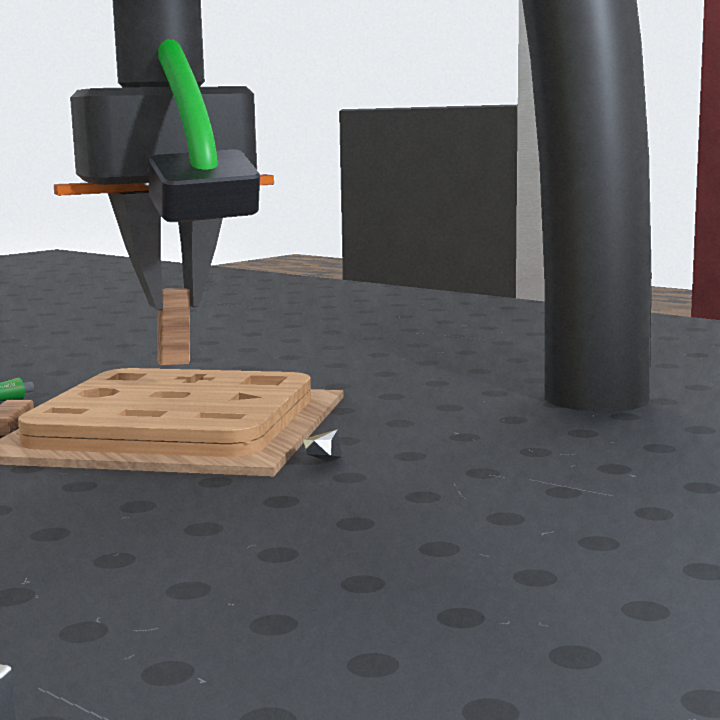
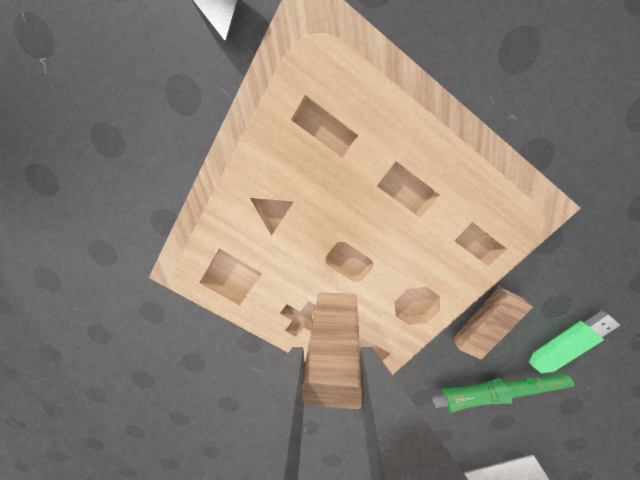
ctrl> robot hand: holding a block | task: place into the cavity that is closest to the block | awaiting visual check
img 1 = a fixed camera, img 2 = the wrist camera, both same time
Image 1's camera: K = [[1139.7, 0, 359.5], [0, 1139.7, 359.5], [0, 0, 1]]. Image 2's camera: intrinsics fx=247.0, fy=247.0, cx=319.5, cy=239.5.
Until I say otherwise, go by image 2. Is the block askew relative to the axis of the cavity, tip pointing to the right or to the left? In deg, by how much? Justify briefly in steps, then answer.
Tip at (337, 302)
30 mm back along its center line: (333, 355)
If it were straight, that would be at (339, 353)
The difference has a component of 5.9 px to the left
At about 2.86 px/mm, that's 5.9 / 2.86 = 2.1 mm
Its tail end leans asin(2.1 / 30) = 4° that way, so its tip points to the right
=> 4° right
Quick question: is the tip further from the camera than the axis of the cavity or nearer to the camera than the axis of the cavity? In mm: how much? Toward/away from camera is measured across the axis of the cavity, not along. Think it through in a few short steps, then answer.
Image 2: tip at (337, 302), cavity at (349, 262)
Image 1: tip at (173, 363), cavity at (170, 394)
Let g be the gap along the axis, d the offset away from image 2's camera, and s the offset to the right in image 2
s ≈ -7.5 mm
In image 2 it looks 17.2 mm out along the axis: 0.45 g + 0.89 d + 0.06 s = 17.2
In image 1 it looks 18.8 mm out along the axis: 0.97 g + 0.22 d - 0.08 s = 18.8
Solving: g = 16.1 mm, d = 11.7 mm
=> 11.7 mm further
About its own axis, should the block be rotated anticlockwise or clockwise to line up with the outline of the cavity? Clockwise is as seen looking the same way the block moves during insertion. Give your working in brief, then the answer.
Across its tip, its midline runs from (317, 301) to (356, 302)
Matched to the cavity, that would run from (321, 292) to (352, 312)
So it's rolled about 36° anticlockwise
=> clockwise
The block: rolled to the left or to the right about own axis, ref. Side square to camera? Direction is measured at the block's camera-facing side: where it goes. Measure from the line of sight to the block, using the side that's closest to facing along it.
left
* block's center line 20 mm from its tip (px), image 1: (173, 330)
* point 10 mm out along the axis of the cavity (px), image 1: (169, 378)
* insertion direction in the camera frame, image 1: [0.02, 0.98, 0.21]
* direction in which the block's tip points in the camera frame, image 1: [-0.03, 0.99, 0.15]
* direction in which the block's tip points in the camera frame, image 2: [0.10, -0.40, 0.91]
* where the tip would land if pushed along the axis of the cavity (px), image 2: (336, 283)
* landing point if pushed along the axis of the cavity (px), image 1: (174, 389)
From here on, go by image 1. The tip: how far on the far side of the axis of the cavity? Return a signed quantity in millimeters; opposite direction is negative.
13.5
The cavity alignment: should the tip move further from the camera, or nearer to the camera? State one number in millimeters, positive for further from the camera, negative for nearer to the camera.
-13.5
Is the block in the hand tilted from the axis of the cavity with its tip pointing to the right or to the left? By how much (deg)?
3° left
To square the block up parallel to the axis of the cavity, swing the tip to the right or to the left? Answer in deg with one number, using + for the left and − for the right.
-3
